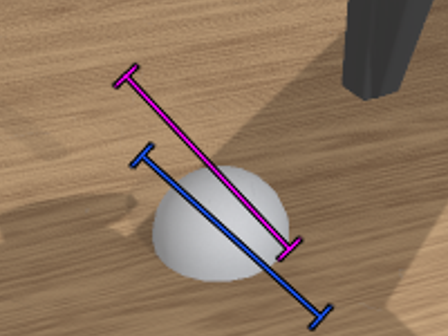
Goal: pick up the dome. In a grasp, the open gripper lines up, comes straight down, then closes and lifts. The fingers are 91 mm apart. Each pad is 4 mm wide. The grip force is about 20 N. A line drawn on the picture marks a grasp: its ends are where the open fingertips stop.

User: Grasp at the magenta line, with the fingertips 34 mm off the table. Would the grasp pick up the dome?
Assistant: No.
